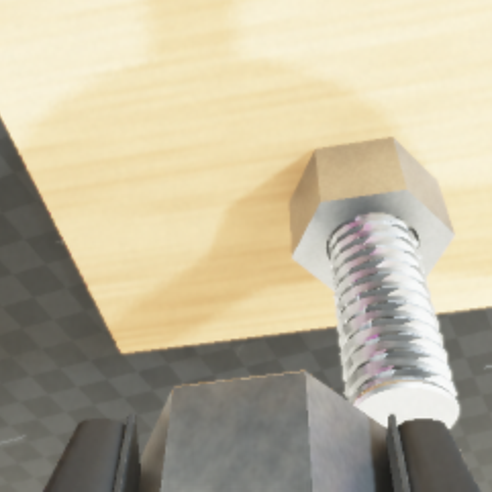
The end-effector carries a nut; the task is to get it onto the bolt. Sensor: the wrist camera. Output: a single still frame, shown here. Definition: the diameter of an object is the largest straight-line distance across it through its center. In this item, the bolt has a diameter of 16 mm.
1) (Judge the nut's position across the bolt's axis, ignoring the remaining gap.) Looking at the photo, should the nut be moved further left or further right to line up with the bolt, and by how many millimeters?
Further right, 18 mm
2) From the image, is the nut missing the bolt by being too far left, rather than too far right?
Yes
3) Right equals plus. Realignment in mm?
18 mm
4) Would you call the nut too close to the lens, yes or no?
Yes
